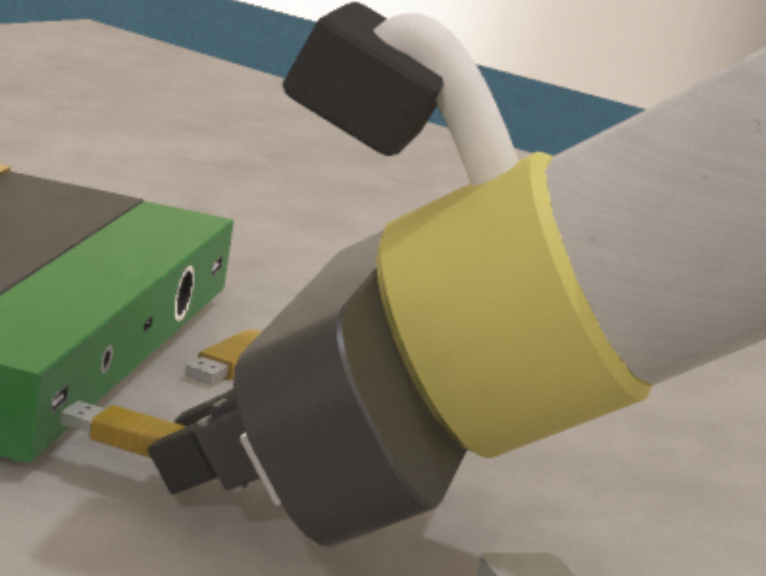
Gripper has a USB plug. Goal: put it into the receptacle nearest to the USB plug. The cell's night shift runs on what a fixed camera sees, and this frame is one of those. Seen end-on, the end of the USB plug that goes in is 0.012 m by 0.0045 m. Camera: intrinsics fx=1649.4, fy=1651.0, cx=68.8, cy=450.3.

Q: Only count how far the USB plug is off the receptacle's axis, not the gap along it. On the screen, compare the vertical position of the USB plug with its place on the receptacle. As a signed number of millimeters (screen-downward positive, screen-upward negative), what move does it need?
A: -4 mm
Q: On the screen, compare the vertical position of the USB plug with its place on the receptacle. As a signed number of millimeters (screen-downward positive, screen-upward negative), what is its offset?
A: +4 mm
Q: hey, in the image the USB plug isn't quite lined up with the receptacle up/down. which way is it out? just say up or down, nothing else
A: down
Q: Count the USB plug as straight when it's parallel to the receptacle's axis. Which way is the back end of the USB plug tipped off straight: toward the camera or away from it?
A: The back end is tipped toward the camera.
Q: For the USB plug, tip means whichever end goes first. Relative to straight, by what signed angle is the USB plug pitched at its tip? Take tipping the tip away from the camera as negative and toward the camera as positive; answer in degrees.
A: -6°
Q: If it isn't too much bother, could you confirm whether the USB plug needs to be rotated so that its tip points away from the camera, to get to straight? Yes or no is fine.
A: No
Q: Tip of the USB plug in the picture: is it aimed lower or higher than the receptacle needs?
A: higher
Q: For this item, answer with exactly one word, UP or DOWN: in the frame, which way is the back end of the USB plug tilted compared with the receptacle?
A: DOWN
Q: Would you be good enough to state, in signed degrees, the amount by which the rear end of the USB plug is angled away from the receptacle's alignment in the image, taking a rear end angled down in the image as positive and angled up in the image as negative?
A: +2°
